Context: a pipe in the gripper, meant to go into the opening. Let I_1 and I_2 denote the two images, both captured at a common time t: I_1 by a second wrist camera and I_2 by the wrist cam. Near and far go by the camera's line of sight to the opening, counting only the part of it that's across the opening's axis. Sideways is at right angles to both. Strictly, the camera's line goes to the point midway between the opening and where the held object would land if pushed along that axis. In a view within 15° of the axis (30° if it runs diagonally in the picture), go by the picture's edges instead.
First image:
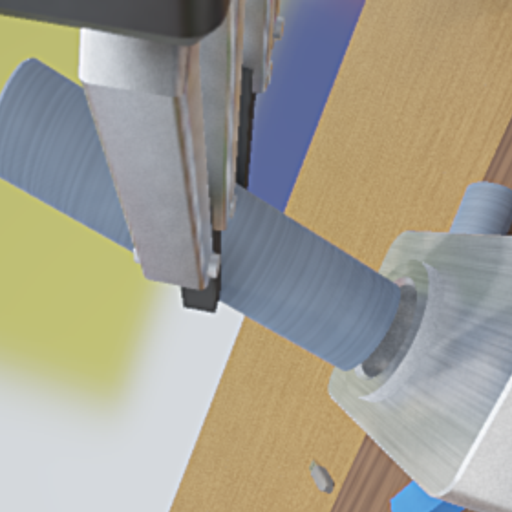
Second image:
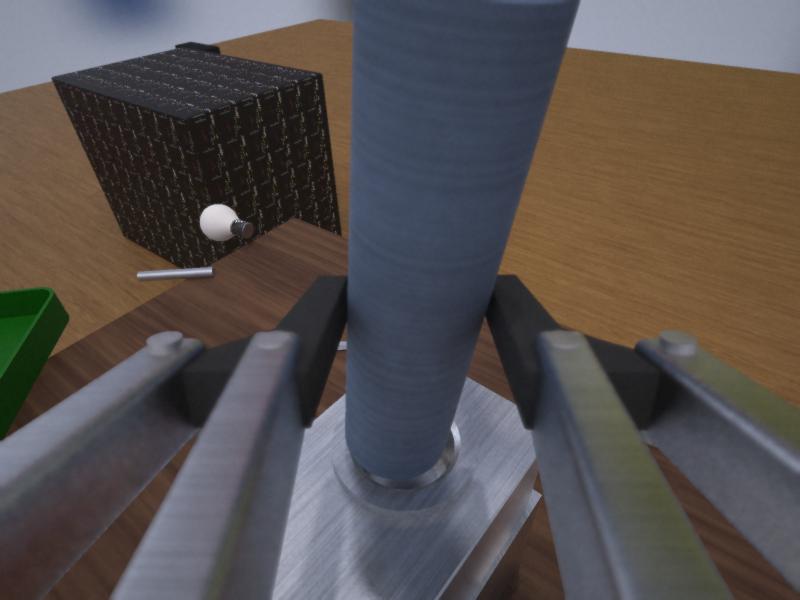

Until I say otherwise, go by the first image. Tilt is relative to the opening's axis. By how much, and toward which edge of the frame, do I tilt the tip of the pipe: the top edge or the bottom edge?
8° toward the top edge
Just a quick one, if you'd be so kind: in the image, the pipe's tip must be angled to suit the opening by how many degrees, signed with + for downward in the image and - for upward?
-8°
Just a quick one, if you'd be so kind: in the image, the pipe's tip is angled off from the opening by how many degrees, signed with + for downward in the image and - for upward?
+8°
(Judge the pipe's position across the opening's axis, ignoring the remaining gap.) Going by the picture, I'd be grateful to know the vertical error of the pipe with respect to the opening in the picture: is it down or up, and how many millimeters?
Down, 1.2 mm
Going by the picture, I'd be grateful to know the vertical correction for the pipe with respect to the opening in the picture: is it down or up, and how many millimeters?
Up, 1.2 mm
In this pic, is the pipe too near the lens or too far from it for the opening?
Too near
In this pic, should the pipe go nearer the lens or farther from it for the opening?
Farther
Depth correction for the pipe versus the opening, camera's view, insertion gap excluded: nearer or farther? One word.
farther
